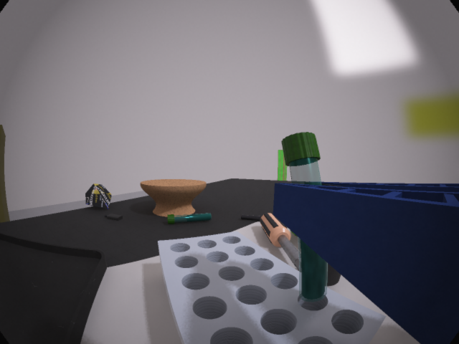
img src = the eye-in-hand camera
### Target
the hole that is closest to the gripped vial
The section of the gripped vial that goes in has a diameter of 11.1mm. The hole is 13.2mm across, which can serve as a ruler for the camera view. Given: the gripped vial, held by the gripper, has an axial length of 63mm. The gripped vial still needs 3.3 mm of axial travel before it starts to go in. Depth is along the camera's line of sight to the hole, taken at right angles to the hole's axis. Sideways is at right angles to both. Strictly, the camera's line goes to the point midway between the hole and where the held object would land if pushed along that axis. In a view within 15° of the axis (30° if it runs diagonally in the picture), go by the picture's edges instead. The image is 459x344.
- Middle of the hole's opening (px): (312, 300)
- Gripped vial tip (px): (312, 295)
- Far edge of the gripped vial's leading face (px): (315, 289)
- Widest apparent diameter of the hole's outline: 30 px
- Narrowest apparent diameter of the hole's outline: 20 px
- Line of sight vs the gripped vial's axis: 58°
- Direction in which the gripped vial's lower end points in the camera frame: [0.10, 0.98, -0.20]
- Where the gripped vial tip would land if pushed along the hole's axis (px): (311, 301)
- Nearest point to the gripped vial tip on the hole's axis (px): (314, 294)

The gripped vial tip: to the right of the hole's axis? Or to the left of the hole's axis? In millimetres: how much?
Left, 1 mm

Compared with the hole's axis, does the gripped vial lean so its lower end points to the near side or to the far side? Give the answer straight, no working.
Near side

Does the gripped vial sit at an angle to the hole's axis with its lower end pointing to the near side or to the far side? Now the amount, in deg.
Near side, 8°

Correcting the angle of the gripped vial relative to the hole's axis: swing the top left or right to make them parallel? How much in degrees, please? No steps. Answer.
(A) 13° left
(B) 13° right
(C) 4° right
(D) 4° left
B

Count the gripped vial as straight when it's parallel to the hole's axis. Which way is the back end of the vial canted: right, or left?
It's canted left.

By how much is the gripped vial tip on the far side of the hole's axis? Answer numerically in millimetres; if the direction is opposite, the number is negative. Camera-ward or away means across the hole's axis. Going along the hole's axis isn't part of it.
-1
